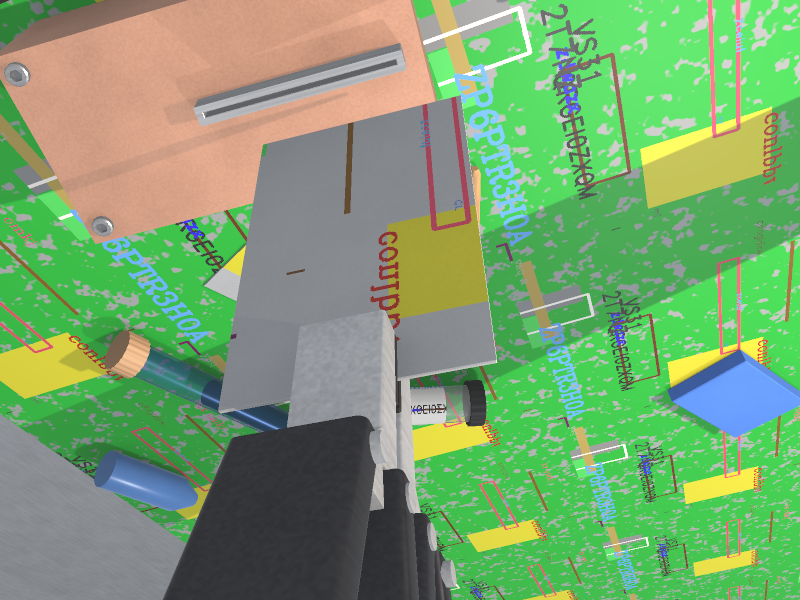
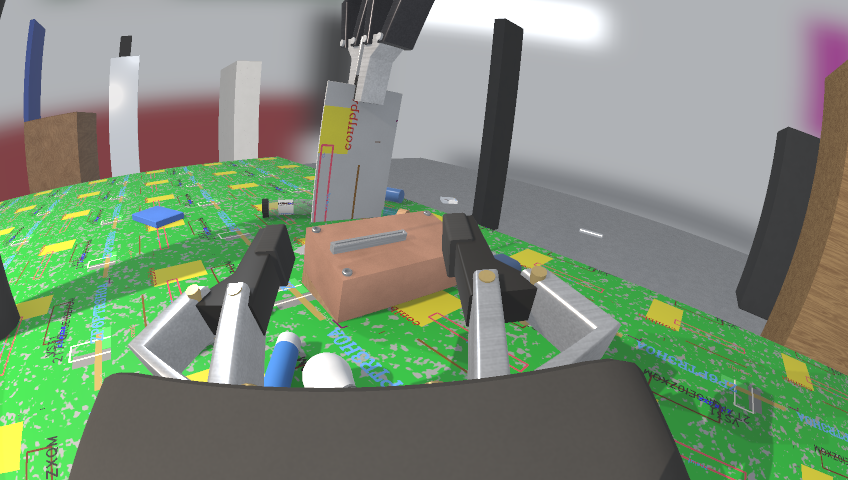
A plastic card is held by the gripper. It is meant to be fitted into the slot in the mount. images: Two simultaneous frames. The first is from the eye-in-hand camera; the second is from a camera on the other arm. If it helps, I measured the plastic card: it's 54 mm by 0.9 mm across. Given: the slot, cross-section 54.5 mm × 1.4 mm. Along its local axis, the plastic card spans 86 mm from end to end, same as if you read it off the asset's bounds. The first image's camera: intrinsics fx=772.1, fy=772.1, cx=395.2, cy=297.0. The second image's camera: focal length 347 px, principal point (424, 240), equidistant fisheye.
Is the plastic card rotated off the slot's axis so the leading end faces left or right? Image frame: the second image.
Right
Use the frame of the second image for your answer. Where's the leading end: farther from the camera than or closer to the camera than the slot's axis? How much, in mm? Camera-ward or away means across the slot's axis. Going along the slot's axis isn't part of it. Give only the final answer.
Closer, 0.7 mm
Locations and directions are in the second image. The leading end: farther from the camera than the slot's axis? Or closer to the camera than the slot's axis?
Closer
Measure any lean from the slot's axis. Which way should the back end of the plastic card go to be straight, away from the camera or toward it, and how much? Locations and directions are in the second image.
Toward the camera, 11.7 degrees.
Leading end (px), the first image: (359, 121)
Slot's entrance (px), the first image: (298, 89)
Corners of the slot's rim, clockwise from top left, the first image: (206, 112), (392, 60), (393, 65), (208, 116)
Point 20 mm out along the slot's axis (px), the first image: (293, 117)
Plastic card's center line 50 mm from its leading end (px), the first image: (356, 253)
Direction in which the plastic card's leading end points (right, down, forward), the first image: [-0.02, -0.73, 0.68]
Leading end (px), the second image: (348, 219)
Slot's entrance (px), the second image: (371, 237)
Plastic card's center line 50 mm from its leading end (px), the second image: (358, 143)
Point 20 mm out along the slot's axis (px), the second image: (376, 211)
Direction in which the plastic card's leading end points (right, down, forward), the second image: [-0.18, 0.92, 0.34]
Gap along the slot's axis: 11.2 mm
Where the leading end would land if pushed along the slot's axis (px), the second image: (346, 233)
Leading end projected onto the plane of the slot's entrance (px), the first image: (360, 105)
